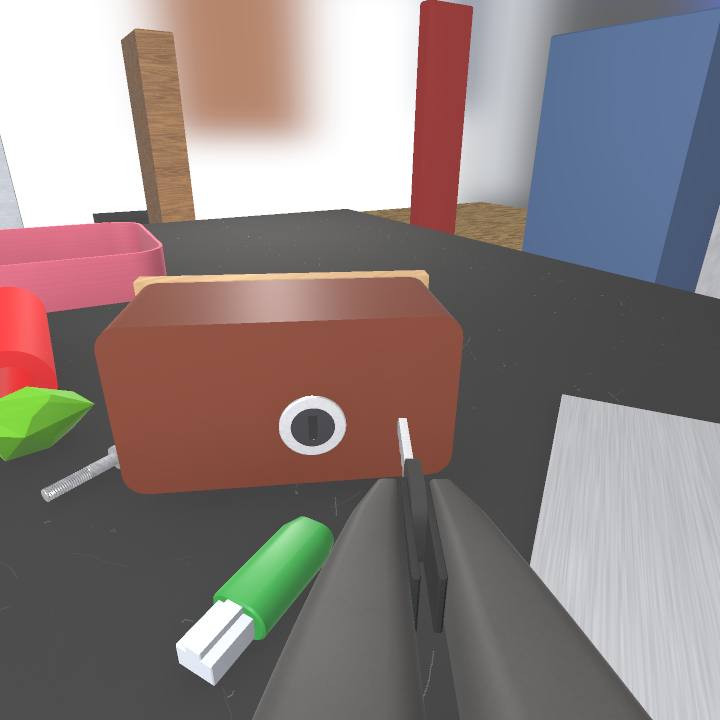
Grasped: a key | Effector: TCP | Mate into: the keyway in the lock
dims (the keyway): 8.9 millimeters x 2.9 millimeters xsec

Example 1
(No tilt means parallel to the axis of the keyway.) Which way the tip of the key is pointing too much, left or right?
It points too much to the right.
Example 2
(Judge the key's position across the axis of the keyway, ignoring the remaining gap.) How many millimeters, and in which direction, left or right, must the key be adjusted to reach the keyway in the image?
28.0 mm, left
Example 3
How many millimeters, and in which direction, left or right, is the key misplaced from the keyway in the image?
28.0 mm, right
